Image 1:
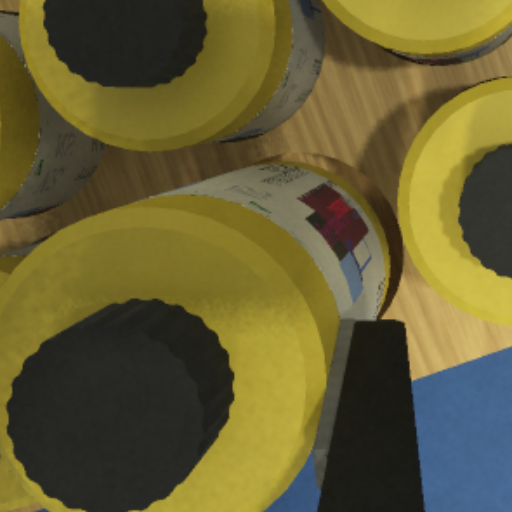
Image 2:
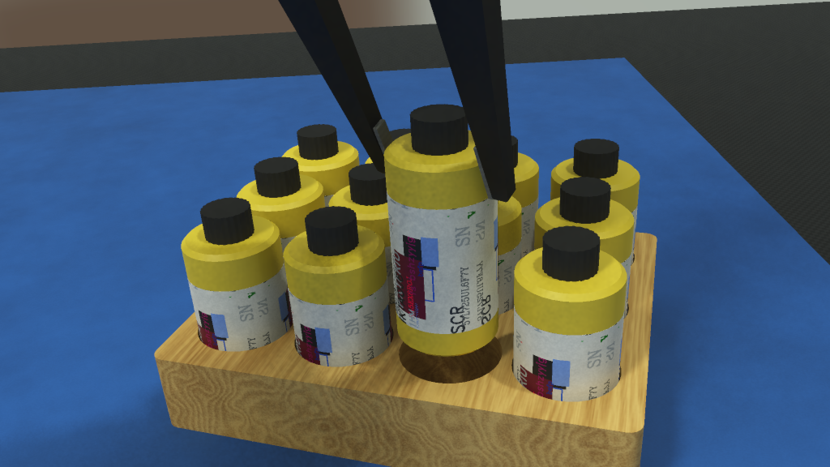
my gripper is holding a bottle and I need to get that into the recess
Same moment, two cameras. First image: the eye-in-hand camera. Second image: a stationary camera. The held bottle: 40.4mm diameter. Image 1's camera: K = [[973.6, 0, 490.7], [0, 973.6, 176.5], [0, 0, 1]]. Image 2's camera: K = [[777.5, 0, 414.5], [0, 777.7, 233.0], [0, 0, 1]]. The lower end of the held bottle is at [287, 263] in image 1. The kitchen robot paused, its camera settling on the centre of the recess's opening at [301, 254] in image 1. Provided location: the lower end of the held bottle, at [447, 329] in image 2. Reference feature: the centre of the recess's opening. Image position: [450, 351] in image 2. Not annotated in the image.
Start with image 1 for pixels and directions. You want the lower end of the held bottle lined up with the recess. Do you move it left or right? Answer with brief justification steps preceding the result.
Leading end at [287, 263], recess at [301, 254]
Gap along the axis ≈ 10.3 mm
Pushed straight in, it lands at [297, 254]
Its miss has a component of 3.8 px left
Scale that way ≈ 4.89 px/mm
Offset = 3.8 / 4.89 = 0.8 mm
Answer: right
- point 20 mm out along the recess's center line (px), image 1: [280, 272]
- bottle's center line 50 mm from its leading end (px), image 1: [215, 325]
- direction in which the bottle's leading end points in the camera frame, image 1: [0.00, -0.09, 1.00]
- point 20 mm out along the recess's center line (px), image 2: [448, 309]
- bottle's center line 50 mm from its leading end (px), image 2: [443, 217]
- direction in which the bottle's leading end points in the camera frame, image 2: [0.05, 0.89, 0.45]
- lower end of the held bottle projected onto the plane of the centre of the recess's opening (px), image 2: [448, 350]
